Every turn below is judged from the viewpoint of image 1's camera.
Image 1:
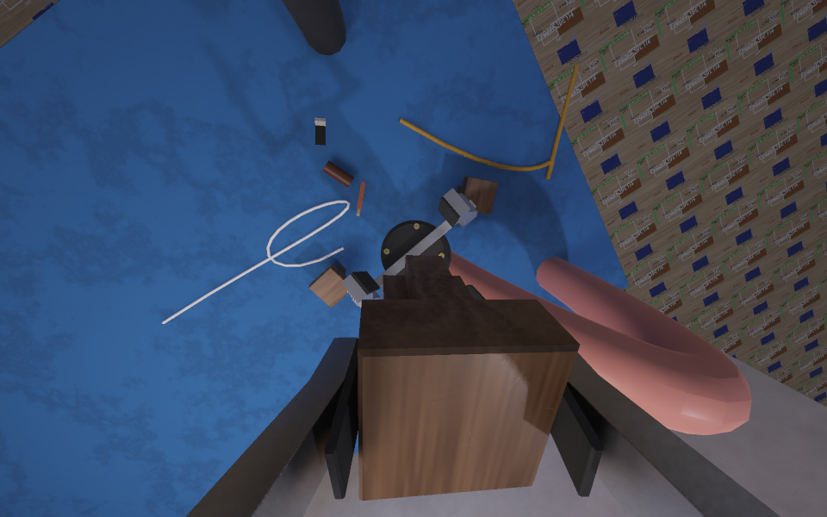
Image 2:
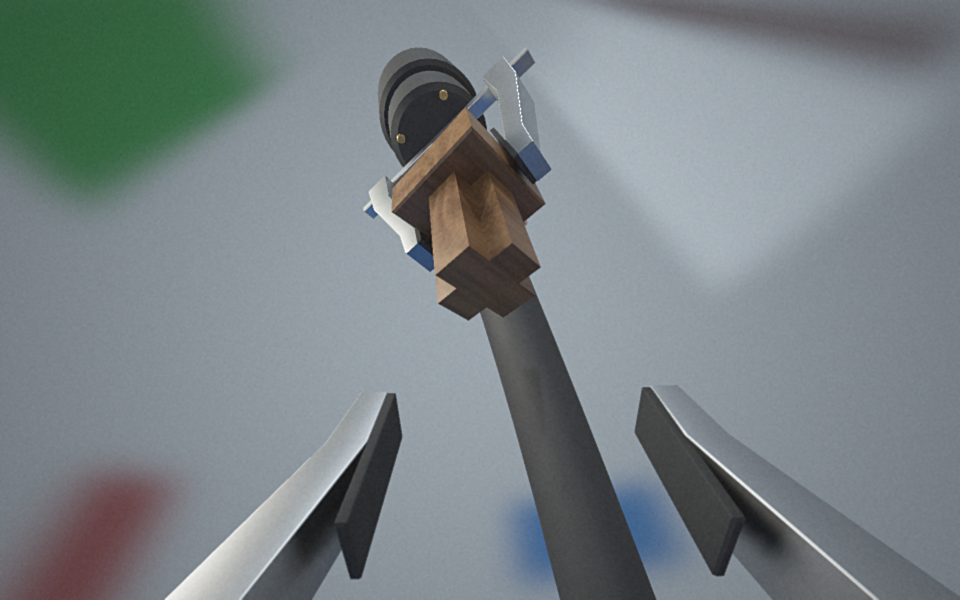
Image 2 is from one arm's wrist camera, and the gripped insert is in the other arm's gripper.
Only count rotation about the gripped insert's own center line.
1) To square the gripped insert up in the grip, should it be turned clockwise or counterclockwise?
counterclockwise
